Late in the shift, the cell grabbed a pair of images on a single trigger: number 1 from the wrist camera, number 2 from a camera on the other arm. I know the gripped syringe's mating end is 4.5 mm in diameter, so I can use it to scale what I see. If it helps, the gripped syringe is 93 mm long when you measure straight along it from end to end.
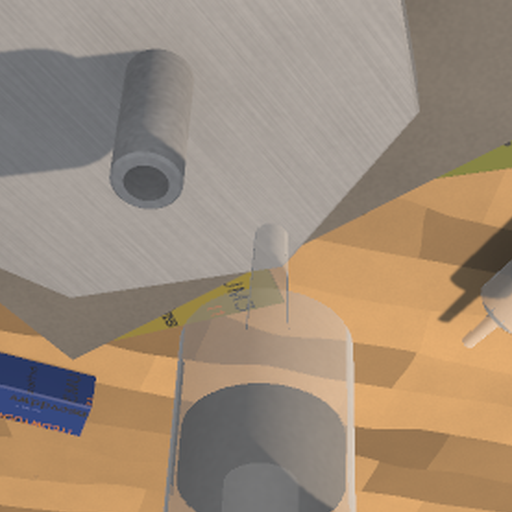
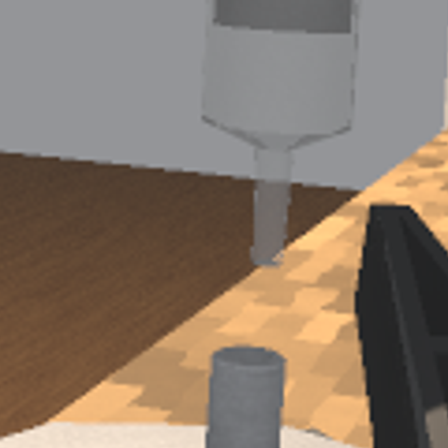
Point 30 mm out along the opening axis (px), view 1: [120, 382]
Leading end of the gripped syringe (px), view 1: [271, 235]
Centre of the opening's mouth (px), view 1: [146, 183]
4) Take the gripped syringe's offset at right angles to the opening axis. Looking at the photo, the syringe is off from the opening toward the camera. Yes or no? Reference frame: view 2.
No
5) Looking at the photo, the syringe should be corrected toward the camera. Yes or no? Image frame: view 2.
Yes
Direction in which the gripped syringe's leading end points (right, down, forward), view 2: [-0.04, 0.98, 0.20]
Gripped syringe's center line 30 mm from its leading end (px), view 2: [283, 15]
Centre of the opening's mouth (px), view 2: [249, 355]
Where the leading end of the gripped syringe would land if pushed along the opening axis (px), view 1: [272, 190]
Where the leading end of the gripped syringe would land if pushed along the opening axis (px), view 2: [262, 322]
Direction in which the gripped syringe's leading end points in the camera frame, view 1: [0.01, -0.82, 0.58]
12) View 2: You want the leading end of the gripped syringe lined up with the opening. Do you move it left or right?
Left
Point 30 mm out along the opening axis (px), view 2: [266, 89]
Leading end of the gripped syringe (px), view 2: [267, 263]
